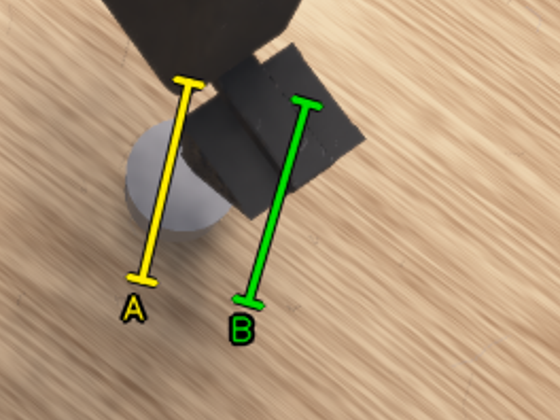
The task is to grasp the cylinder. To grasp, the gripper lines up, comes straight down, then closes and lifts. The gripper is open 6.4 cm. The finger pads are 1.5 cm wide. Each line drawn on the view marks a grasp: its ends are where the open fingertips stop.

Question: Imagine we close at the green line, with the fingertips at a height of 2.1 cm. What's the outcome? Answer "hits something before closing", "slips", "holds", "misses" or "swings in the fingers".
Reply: misses
